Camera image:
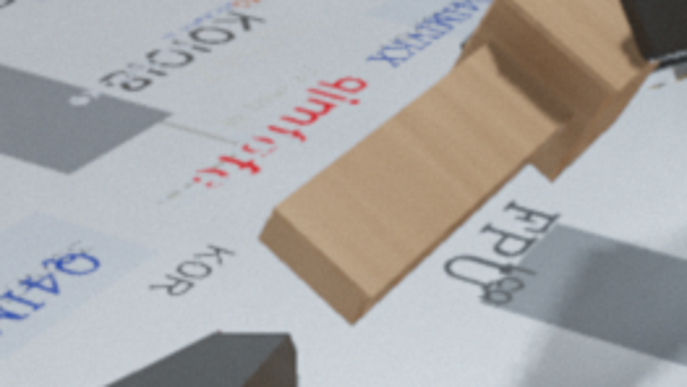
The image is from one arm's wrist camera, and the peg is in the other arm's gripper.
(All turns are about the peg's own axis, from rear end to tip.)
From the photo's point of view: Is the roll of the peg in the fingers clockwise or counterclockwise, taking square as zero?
Counterclockwise
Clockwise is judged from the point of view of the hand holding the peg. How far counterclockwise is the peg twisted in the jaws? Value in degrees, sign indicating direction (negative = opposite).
-29
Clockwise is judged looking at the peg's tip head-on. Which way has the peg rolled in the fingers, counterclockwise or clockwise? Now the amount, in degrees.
29° counterclockwise
